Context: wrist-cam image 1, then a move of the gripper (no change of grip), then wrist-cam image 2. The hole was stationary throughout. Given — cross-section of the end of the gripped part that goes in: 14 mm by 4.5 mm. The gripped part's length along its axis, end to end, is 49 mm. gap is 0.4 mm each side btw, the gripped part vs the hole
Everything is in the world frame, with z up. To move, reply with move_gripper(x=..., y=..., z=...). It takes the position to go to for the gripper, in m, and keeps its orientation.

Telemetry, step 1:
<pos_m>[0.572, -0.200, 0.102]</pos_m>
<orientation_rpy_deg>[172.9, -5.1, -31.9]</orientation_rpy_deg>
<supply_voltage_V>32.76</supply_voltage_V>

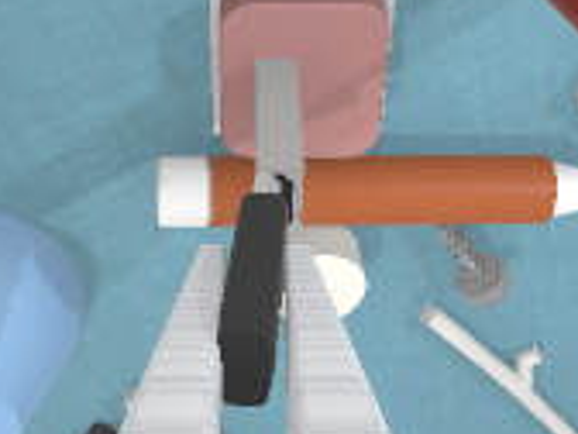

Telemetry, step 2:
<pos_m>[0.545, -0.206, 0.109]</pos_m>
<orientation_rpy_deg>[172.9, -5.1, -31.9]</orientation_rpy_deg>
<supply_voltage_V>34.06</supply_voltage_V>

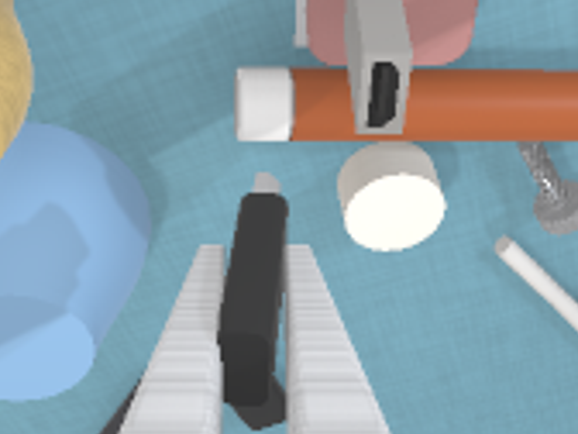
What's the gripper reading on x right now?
0.545

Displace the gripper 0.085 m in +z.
move_gripper(x=0.545, y=-0.206, z=0.194)

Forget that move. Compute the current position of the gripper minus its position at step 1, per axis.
[-0.027, -0.006, 0.007]
